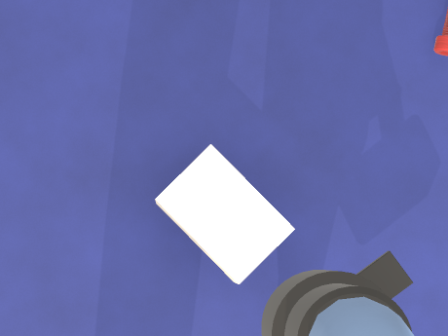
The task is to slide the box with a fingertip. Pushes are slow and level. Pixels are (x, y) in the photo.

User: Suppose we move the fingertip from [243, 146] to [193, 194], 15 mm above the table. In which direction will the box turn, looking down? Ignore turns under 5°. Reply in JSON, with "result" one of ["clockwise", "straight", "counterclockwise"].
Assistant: {"result": "counterclockwise"}
